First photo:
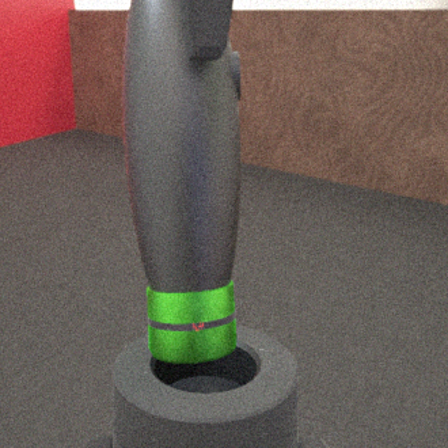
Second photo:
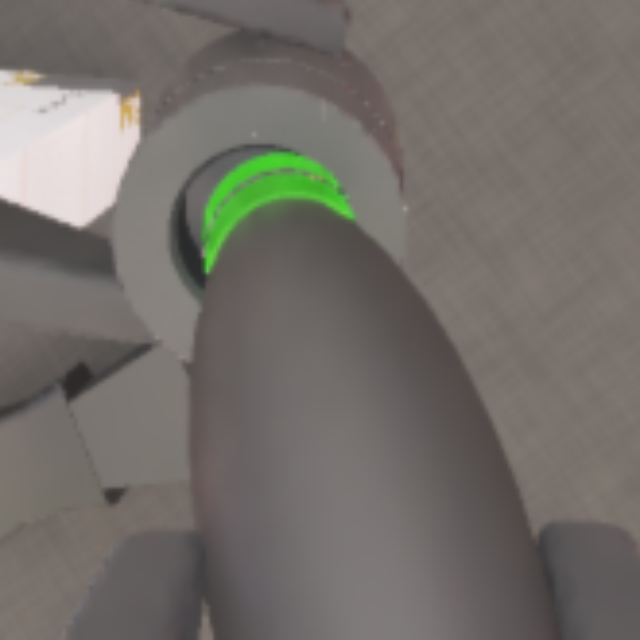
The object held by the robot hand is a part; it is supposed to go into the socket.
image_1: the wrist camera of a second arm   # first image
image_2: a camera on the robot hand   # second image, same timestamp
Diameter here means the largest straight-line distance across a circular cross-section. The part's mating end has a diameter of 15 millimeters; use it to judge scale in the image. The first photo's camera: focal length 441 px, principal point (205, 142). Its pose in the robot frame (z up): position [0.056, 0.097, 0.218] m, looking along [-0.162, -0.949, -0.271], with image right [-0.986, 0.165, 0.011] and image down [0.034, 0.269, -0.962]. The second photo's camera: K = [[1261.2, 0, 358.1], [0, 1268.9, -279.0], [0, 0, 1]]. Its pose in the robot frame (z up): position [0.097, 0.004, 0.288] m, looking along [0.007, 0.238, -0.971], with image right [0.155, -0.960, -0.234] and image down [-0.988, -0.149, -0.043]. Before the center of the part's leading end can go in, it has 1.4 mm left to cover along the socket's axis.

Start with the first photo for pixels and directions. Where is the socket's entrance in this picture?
(205, 360)
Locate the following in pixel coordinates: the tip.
(193, 348)
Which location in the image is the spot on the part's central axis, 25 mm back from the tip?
(185, 200)
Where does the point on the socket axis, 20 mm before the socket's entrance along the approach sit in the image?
(205, 242)
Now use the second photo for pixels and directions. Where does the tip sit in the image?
(276, 225)
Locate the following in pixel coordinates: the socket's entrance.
(259, 234)
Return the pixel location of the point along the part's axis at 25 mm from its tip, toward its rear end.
(311, 351)
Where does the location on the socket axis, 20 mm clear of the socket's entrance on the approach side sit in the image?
(241, 333)
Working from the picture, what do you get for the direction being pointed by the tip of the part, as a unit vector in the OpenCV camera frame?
[-0.18, -0.02, 0.98]
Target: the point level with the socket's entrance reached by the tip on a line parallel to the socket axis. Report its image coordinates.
(277, 219)
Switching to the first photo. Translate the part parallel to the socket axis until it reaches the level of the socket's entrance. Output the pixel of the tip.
(193, 356)
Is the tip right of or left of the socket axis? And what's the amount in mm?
left, 2.1 mm
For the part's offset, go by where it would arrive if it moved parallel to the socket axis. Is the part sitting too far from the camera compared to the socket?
Yes
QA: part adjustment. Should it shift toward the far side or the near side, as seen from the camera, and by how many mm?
Near side, 1.3 mm
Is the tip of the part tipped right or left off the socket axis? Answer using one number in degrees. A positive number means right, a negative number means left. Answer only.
3
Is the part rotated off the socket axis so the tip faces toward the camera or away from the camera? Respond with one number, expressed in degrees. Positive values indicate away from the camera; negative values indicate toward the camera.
-10
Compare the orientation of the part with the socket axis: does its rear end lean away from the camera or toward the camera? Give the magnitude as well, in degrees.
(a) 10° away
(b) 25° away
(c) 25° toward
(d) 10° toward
a
